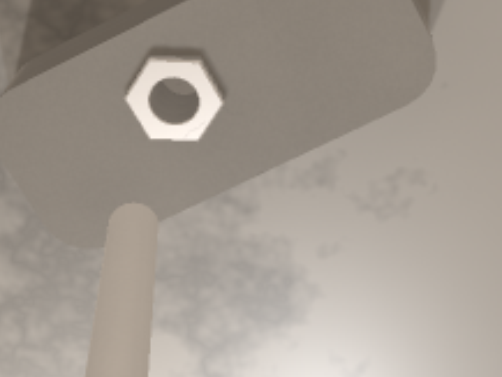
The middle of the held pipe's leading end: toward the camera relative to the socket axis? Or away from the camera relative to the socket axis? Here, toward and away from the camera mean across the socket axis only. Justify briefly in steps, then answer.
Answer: Tip at (133, 224), socket at (174, 101)
Gap along the axis ≈ 43.9 mm
Pushed straight in, it lands at (173, 107)
Its miss has a component of 5.7 px away from the camera
Scale that way ≈ 5.31 px/mm
Offset = 5.7 / 5.31 = 1.1 mm
Answer: Away

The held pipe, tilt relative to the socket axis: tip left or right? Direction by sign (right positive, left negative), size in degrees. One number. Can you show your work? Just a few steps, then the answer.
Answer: Tip at (133, 224)
30 mm back along its center line: (119, 348)
If it were straight, that would be at (91, 349)
The difference has a component of 26.5 px right
At about 8.92 px/mm, that's 26.5 / 8.92 = 3.0 mm
Its rear end leans asin(3.0 / 30) = 6° that way, so its tip points left
Answer: -6
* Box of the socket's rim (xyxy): [149, 78, 198, 123]
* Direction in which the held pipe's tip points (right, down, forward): [-0.11, -0.34, 0.94]
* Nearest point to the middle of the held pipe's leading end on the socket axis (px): (134, 217)
